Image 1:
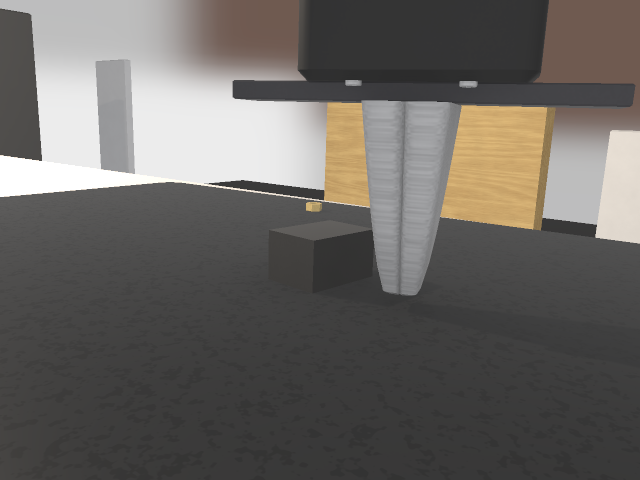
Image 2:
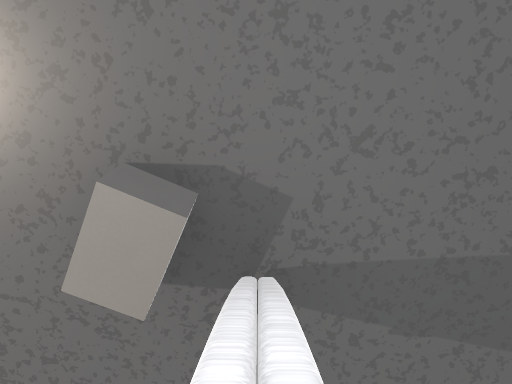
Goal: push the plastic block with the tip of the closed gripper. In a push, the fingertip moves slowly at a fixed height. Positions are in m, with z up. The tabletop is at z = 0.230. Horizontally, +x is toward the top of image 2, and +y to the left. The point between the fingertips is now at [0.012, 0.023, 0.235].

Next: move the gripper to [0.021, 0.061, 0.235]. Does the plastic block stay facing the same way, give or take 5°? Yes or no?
No

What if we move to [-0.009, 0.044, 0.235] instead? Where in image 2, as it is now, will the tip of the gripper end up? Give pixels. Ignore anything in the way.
[193, 344]
